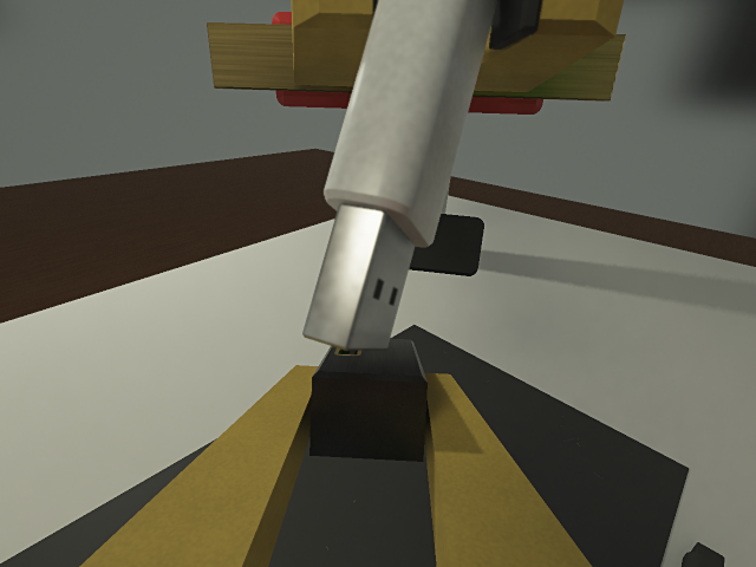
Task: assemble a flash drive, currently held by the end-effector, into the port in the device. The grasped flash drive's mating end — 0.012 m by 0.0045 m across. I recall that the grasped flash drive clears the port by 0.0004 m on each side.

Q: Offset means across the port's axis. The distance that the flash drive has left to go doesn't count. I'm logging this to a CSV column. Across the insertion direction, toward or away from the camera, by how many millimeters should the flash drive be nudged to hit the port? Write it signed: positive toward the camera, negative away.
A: -77.3
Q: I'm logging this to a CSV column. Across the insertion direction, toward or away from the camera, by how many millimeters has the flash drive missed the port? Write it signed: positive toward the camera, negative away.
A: 77.3
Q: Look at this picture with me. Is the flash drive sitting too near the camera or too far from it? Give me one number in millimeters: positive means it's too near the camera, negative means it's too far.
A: +77.3 mm
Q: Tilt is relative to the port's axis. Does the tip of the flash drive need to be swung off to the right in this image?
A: Yes.
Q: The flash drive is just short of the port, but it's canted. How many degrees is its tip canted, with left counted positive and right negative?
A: +13.4°
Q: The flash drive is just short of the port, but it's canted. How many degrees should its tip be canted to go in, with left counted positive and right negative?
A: -13.4°
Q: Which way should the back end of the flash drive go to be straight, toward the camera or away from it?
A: Toward the camera, by 7.3°.
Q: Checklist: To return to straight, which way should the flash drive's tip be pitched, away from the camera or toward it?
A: The tip should be pitched 7.3° away from the camera.
